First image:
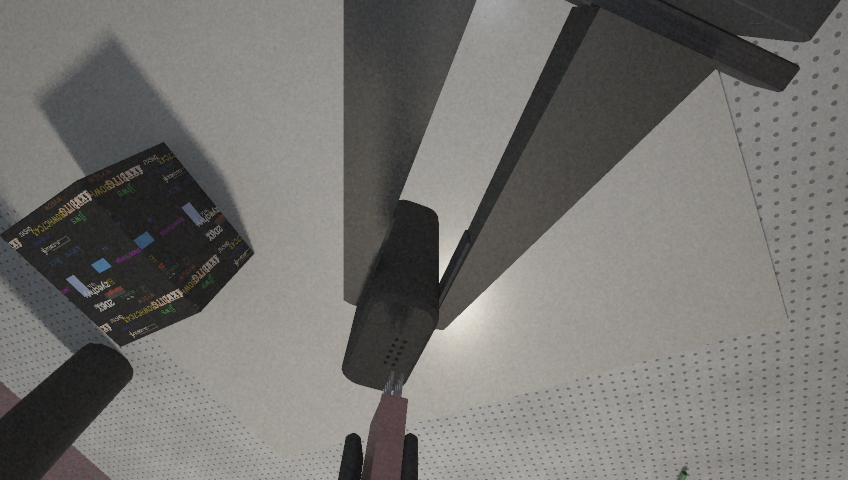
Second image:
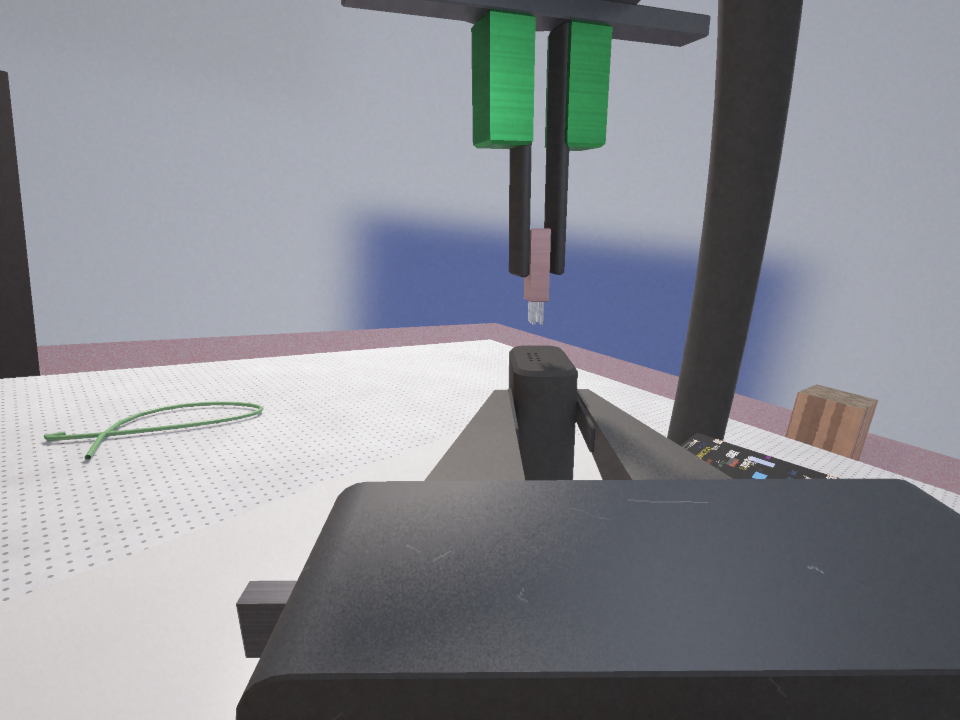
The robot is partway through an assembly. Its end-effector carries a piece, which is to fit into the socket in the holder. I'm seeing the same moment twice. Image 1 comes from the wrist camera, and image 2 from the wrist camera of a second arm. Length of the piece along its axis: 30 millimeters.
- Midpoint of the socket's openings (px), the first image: (394, 352)
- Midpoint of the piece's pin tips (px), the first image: (392, 384)
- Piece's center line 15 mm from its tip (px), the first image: (384, 440)
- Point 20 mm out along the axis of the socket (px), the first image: (387, 414)
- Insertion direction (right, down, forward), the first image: [0.03, -0.53, 0.85]
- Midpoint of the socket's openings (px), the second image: (533, 356)
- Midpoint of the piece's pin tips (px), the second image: (535, 322)
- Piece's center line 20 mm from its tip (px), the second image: (536, 261)
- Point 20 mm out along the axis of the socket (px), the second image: (535, 298)
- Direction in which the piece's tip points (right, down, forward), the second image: [0.00, 0.98, 0.19]
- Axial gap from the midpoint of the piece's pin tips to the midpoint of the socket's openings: 12.2 mm
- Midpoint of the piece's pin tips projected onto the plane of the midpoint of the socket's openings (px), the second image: (534, 357)
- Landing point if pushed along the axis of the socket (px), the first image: (396, 349)
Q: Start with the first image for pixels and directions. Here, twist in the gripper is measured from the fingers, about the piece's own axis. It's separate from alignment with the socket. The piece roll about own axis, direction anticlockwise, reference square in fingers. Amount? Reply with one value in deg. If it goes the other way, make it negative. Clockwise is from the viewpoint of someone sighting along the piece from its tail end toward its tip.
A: -18
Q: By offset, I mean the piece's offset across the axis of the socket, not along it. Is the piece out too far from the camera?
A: No
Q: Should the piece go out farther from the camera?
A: Yes
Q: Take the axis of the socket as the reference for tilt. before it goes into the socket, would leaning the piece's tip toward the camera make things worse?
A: yes
